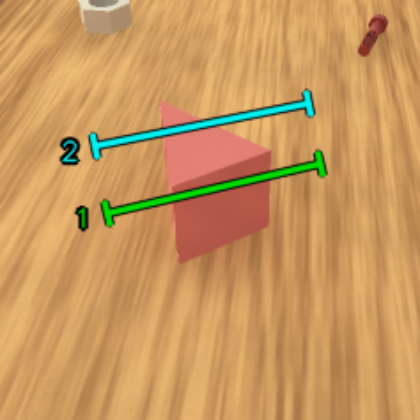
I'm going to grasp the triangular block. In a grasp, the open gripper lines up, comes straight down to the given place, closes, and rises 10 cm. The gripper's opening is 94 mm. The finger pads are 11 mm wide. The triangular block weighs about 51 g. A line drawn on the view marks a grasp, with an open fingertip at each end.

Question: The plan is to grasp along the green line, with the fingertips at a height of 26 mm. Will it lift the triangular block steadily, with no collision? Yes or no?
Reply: Yes
